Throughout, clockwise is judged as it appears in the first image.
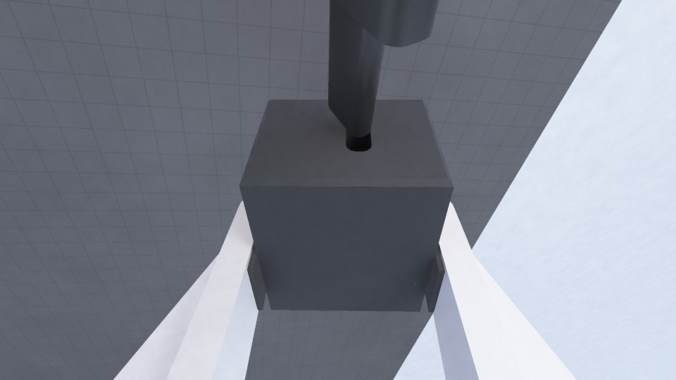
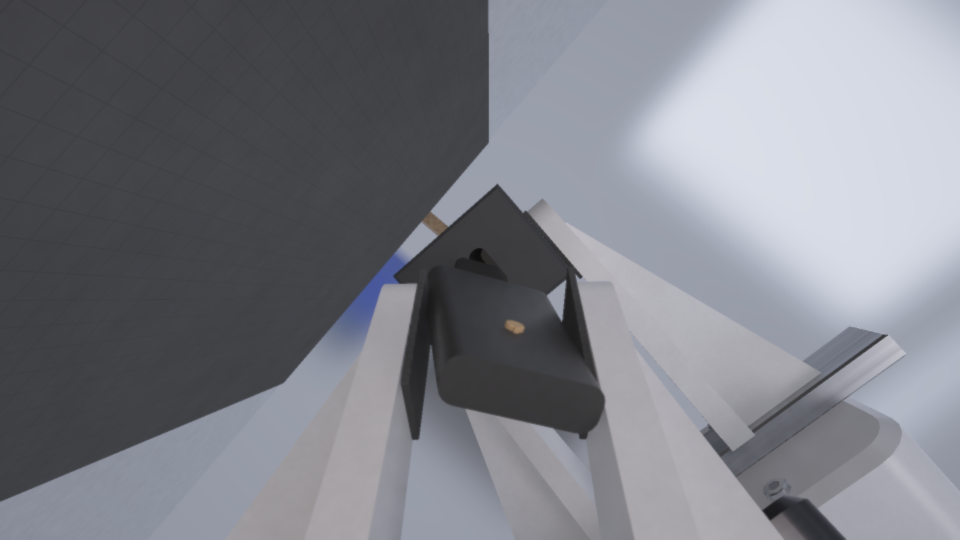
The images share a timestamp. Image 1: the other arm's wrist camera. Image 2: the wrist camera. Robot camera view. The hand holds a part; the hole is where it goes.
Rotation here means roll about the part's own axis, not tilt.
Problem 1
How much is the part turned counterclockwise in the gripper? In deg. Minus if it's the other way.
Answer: -18

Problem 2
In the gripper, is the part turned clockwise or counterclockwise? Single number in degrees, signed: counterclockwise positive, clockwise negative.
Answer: -18
